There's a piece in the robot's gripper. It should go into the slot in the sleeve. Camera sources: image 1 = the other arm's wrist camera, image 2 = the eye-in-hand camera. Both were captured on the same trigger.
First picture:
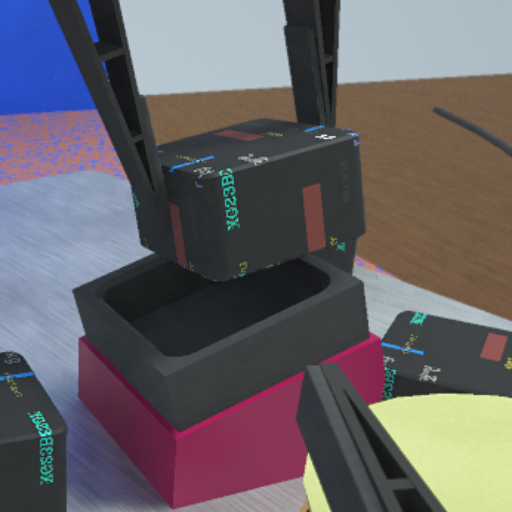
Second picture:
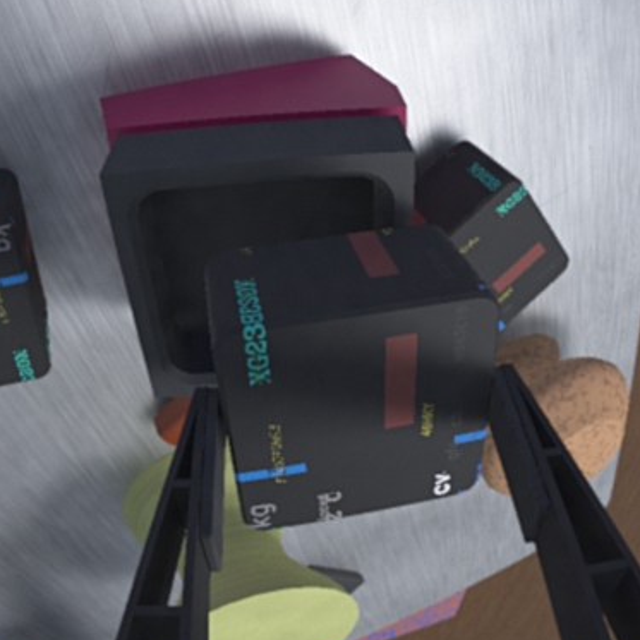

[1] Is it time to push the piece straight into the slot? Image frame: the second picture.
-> Not yet. Tilt the piece's rear end 7 degrees left and 7 degrees away from the camera, pivoting on its leading end. Move the piece 14 mm left and 6 mm towards the camera. Then guide it straight in.
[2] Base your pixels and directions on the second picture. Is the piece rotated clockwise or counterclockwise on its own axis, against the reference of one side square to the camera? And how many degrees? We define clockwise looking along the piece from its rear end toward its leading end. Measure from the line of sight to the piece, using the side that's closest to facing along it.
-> Clockwise, 15 degrees
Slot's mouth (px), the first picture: (206, 285)
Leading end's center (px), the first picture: (247, 240)
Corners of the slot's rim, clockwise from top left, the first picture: (94, 288), (232, 227), (332, 282), (173, 358)
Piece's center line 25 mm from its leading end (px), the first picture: (237, 159)
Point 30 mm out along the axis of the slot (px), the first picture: (187, 199)
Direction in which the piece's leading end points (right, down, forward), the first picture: [0.19, 0.93, 0.32]
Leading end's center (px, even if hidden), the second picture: (332, 339)
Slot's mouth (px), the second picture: (267, 289)
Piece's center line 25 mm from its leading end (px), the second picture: (359, 410)
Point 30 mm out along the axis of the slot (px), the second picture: (269, 381)
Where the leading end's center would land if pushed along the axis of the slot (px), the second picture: (328, 305)
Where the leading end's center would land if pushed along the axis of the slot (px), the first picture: (253, 274)
